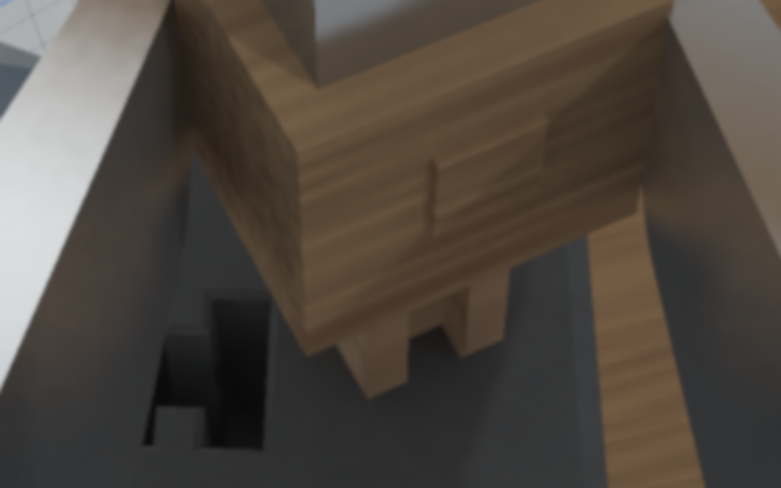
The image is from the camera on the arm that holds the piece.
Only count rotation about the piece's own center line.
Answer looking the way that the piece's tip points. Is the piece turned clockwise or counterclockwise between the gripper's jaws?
counterclockwise

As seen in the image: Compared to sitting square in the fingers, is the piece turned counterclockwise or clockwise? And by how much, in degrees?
counterclockwise, 28 degrees
